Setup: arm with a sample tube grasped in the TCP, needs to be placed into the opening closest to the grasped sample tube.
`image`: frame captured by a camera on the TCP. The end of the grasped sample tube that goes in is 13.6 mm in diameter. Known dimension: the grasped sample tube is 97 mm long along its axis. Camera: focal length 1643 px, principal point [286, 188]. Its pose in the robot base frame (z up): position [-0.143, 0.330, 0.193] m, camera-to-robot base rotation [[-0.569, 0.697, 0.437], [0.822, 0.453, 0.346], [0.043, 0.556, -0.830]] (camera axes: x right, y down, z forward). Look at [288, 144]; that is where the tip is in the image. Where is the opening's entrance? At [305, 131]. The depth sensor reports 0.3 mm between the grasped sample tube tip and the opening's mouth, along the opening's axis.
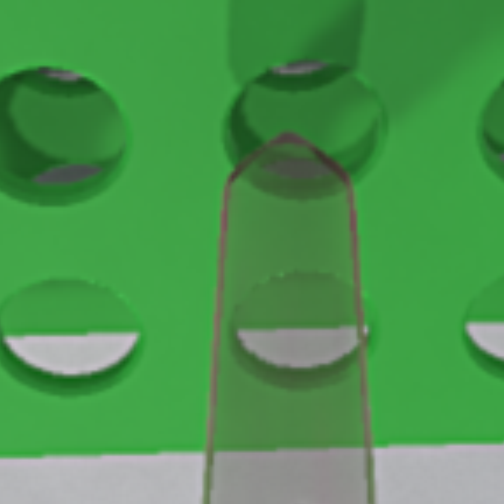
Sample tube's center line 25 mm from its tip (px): [288, 271]
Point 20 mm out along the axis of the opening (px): [315, 239]
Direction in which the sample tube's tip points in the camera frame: [0.00, -0.50, 0.86]
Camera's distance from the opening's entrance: 17.7 cm
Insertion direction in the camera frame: [-0.04, -0.56, 0.83]
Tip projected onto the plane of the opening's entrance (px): [288, 143]
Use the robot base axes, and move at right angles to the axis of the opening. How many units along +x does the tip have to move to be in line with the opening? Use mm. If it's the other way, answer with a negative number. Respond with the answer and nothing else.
-2.2
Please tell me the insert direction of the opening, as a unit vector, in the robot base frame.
[0.00, 0.00, -1.00]
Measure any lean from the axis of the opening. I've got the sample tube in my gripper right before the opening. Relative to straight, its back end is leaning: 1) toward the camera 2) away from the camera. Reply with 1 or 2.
1
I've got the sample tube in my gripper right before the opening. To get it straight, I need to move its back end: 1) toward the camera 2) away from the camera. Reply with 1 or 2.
2
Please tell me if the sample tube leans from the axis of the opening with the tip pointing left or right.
Right
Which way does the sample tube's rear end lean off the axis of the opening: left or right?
Left
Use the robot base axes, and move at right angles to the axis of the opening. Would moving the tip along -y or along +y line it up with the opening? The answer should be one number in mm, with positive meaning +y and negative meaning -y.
0.7
